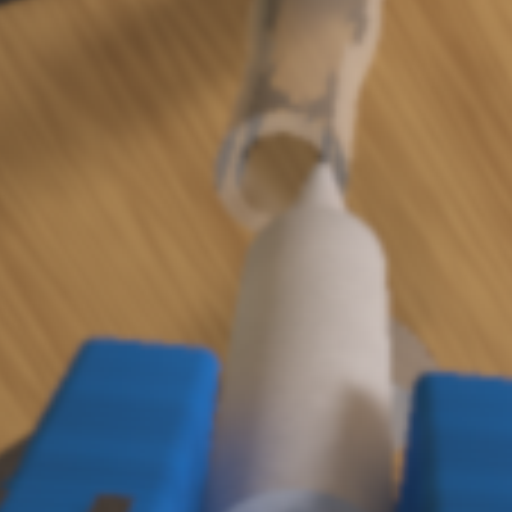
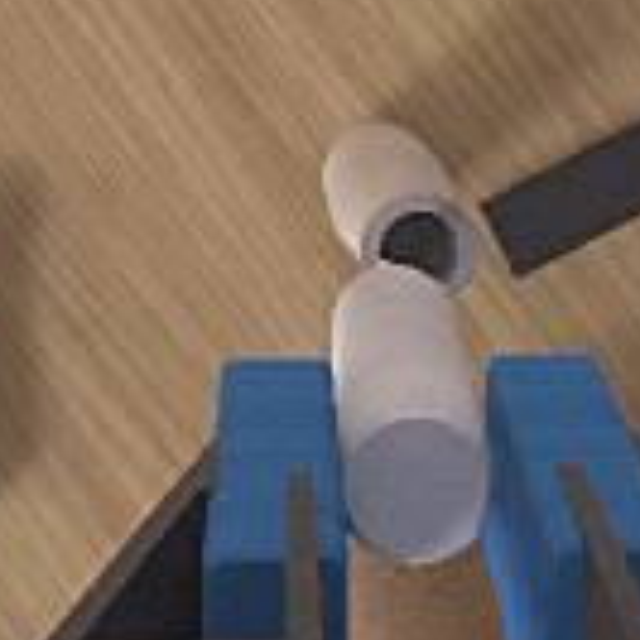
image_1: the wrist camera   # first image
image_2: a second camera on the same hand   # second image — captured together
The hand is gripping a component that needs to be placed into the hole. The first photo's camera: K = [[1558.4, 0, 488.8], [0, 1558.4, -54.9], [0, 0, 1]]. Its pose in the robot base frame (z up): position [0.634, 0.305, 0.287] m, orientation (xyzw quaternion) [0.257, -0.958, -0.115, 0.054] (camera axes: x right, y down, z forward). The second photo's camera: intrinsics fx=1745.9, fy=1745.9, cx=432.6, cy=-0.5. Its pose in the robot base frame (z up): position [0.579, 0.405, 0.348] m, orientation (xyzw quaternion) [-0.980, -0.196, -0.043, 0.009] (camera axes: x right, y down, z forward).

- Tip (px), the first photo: (321, 171)
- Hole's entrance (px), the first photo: (281, 175)
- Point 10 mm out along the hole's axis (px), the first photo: (274, 208)
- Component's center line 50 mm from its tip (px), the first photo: (309, 348)
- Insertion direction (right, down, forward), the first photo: [-0.04, -0.25, 0.97]
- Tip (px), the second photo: (385, 266)
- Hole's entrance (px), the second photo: (419, 252)
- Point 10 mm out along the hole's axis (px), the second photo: (425, 262)
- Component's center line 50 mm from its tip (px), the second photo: (399, 366)
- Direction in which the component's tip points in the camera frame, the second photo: [-0.06, -0.07, 1.00]
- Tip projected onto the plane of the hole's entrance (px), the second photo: (384, 264)
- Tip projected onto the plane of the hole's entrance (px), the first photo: (322, 166)

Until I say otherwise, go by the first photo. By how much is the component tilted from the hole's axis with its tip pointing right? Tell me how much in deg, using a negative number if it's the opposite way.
-1

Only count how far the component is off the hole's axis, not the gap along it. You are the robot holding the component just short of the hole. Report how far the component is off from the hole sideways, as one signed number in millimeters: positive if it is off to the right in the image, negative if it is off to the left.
+4.8 mm

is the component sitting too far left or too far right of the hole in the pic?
too far right

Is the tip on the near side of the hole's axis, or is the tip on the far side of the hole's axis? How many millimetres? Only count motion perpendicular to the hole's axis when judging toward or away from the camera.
Near side, 2.0 mm

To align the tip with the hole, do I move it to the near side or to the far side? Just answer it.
Far side

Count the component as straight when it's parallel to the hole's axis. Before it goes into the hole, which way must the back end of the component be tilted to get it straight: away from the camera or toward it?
The back end must be tilted 4° away from the camera.

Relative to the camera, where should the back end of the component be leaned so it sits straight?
Away from the camera

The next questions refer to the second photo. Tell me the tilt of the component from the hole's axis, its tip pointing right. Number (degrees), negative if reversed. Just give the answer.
+2

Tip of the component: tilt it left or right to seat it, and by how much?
Left by 2°
